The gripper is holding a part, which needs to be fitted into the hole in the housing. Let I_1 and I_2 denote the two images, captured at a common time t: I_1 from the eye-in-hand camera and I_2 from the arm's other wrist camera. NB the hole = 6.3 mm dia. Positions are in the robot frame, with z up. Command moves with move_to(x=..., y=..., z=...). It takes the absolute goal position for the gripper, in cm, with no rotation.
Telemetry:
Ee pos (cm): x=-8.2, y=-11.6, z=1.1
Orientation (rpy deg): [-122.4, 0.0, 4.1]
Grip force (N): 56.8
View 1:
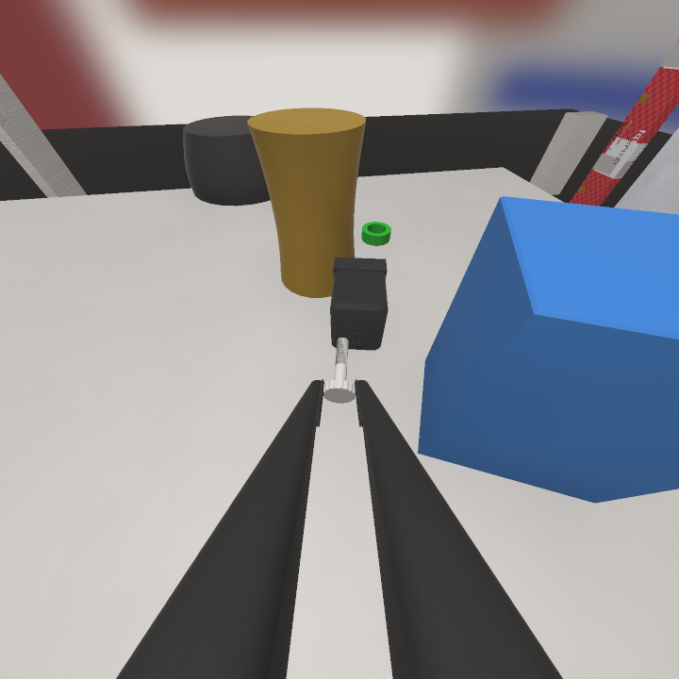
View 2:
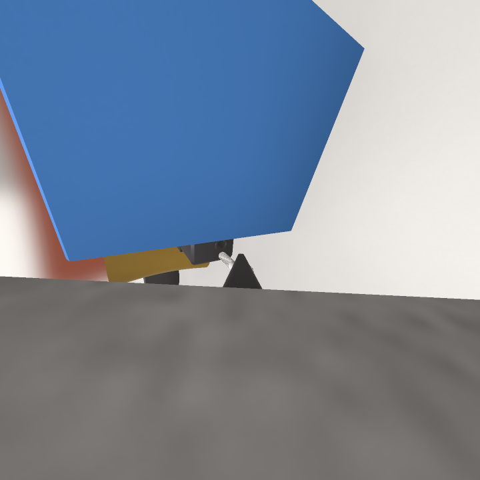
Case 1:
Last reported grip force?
56.8 N

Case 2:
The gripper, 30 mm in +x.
move_to(x=-5.2, y=-11.6, z=1.1)
